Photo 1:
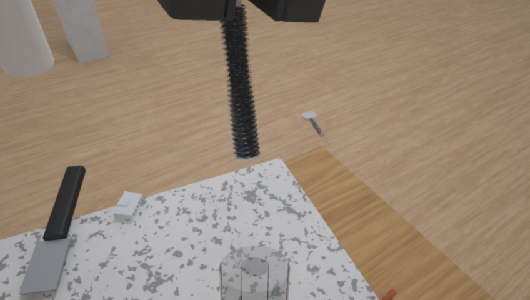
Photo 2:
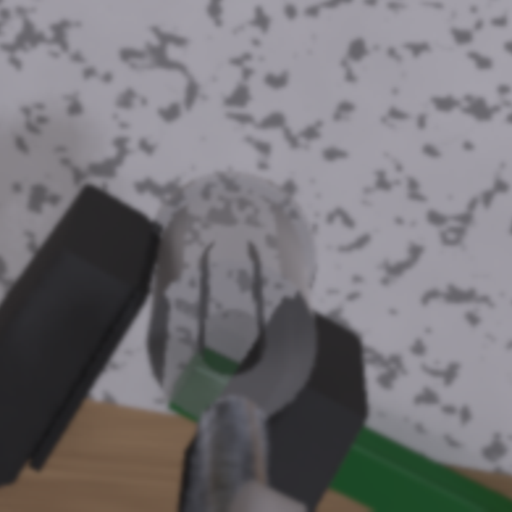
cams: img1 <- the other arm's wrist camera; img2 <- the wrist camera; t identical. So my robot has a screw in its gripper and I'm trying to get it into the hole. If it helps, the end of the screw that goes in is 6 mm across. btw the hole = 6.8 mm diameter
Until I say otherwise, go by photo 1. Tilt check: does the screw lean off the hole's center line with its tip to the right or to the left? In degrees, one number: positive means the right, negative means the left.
5.8
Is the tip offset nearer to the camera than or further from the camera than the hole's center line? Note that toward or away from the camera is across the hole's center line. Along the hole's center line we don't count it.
further
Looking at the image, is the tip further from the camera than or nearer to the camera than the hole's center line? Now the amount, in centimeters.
0.33 cm further
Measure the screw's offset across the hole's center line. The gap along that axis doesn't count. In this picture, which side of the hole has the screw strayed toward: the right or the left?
It has strayed toward the left.
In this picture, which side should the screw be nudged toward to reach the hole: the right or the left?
It should be nudged toward the right.
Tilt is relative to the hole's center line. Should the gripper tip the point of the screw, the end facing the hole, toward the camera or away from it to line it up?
Away from it
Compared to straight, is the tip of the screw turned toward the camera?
Yes
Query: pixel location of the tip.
(247, 156)
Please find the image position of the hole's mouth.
(254, 266)
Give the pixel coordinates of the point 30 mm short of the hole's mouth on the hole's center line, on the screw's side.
(256, 146)
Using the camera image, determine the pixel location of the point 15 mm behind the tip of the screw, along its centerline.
(240, 87)
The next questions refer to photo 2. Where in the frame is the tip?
(233, 432)
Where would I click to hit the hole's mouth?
(231, 342)
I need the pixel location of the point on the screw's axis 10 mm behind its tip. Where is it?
(229, 478)
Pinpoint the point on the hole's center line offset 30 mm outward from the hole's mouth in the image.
(234, 501)
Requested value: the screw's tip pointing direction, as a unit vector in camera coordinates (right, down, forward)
[0.02, 0.05, 1.00]
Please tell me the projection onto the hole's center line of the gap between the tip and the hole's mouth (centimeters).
2.66
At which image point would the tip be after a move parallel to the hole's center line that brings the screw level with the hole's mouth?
(231, 304)
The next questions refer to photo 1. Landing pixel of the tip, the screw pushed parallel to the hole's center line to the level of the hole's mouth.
(247, 257)
